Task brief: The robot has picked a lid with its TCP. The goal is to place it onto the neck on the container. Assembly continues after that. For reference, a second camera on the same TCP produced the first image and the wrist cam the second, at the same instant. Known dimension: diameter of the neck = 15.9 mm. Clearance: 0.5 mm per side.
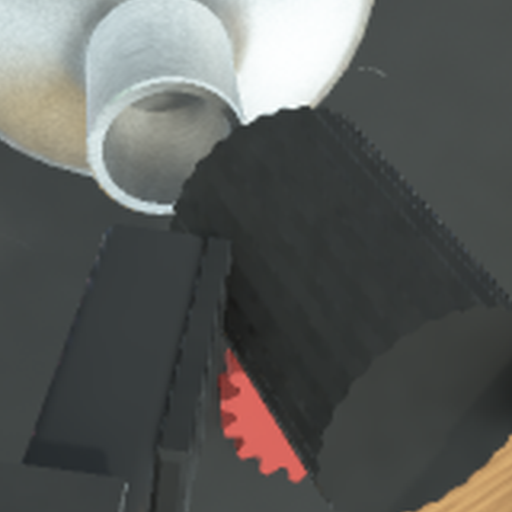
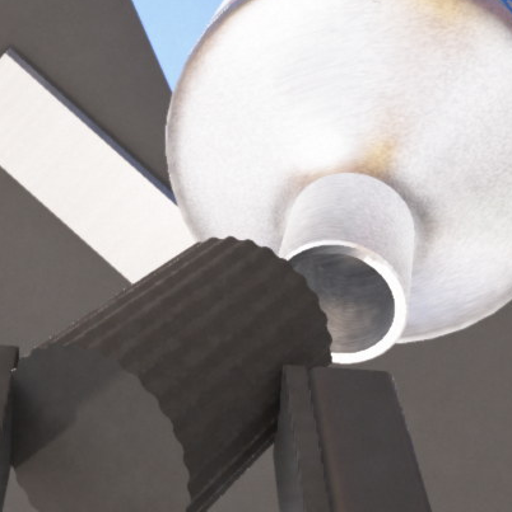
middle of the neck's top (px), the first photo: (168, 148)
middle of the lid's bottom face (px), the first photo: (272, 200)
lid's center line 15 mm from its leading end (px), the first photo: (349, 302)
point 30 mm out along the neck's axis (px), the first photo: (190, 354)
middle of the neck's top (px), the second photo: (337, 304)
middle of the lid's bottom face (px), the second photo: (243, 328)
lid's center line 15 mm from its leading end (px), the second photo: (171, 387)
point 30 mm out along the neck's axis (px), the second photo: (306, 473)
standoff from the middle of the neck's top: 8.7 mm
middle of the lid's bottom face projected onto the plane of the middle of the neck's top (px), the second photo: (256, 288)
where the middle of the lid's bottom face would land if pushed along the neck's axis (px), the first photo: (261, 151)
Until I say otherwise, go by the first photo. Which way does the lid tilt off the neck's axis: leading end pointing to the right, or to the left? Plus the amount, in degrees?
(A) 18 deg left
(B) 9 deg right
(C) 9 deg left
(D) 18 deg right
A
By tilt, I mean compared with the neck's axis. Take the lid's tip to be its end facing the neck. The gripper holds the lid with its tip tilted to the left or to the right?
The tip is tilted to the left.
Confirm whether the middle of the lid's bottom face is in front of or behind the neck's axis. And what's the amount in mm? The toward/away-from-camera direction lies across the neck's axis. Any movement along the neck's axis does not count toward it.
behind, 2.3 mm
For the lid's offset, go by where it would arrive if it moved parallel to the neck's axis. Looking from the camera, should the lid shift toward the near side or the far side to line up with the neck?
Near side
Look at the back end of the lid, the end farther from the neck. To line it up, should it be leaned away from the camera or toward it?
Toward it
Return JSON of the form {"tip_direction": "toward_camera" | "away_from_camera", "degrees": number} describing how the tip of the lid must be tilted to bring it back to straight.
{"tip_direction": "away_from_camera", "degrees": 8}
